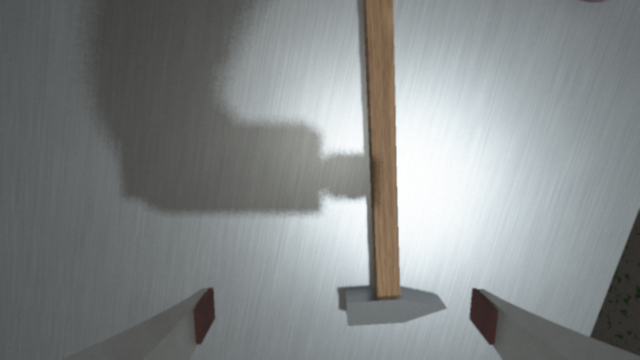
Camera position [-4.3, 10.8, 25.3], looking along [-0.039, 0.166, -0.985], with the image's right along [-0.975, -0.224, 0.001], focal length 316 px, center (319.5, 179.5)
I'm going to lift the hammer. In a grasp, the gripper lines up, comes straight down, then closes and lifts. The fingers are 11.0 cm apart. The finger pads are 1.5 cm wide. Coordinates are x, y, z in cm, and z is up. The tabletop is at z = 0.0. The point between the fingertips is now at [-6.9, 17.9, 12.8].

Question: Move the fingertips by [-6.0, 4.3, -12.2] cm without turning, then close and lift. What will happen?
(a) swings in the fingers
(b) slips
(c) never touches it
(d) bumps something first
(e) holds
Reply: e

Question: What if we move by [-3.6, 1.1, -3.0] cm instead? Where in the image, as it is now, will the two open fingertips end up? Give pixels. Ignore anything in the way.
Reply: [297, 303] and [502, 304]

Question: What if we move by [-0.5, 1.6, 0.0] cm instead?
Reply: [220, 337] and [469, 337]

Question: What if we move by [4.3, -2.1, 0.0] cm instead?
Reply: [121, 235] and [387, 235]

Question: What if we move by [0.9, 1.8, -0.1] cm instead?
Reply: [189, 332] and [437, 333]
